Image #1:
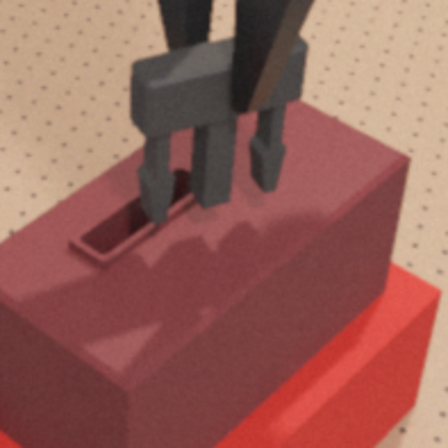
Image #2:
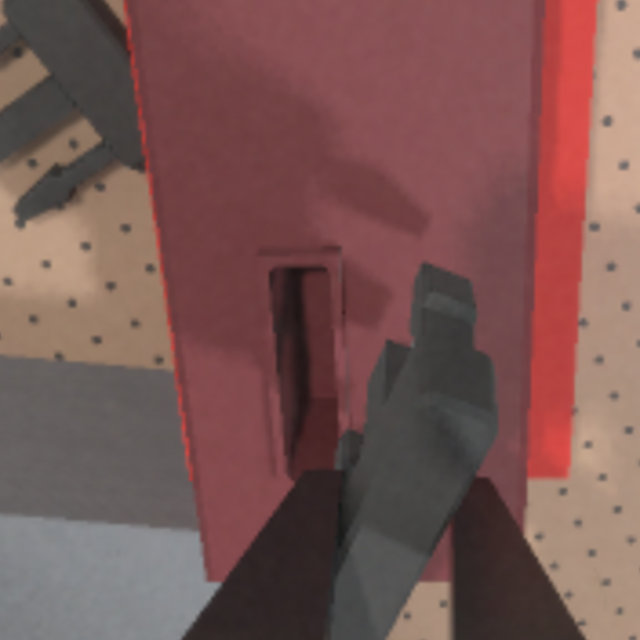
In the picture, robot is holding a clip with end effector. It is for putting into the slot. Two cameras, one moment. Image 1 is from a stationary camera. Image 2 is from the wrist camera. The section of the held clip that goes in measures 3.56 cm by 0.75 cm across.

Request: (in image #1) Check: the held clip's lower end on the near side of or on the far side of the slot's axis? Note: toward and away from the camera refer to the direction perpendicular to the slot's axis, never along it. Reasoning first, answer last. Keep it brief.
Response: Image #1: leading end at (209, 197), slot at (143, 209)
Image #2: leading end at (402, 367), slot at (307, 379)
Let g be the gap along the axis, d the offset away from image #1's camera, and s the offset to the right in image #1
s ≈ 15.5 mm
In image #1 it looks 3.3 mm out along the axis: 0.75 g + 0.66 d - 0.02 s = 3.3
In image #2 it looks -4.1 mm out along the axis: 0.5 g - 0.55 d - 0.67 s = -4.1
Solving: g = 8.3 mm, d = -3.9 mm
Answer: near side
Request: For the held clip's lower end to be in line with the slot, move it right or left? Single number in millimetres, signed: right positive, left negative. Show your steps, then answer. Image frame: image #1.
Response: Leading end at (209, 197), slot at (143, 209)
Gap along the axis ≈ 8.3 mm
Pushed straight in, it lands at (207, 224)
Its miss has a component of 64.9 px right
Scale that way ≈ 4.19 px/mm
Offset = 64.9 / 4.19 = 15.5 mm
Answer: -15.5
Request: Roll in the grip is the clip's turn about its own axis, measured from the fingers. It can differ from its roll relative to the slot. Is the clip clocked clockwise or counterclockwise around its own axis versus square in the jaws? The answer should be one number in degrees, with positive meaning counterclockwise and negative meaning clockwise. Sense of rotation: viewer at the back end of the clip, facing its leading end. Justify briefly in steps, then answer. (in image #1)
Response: Across its leading end, its midline runs from (147, 215) to (270, 181)
Square in the fingers, that would run from (161, 229) to (255, 168)
So it's rolled about 20° clockwise
Answer: -20
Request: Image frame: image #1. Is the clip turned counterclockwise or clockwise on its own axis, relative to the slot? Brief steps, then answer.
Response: Across its leading end, its midline runs from (147, 215) to (270, 181)
Matched to the slot, that would run from (164, 231) to (252, 166)
So it's rolled about 24° clockwise
Answer: clockwise
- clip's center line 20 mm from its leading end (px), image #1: (214, 130)
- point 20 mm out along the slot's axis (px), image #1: (145, 144)
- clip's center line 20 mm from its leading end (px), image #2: (398, 442)
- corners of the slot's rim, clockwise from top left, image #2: (267, 265), (329, 264), (342, 482), (286, 482)
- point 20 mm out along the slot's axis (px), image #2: (295, 451)
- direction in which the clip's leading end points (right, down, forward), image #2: [0.02, -0.61, 0.79]
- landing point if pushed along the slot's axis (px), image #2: (404, 339)
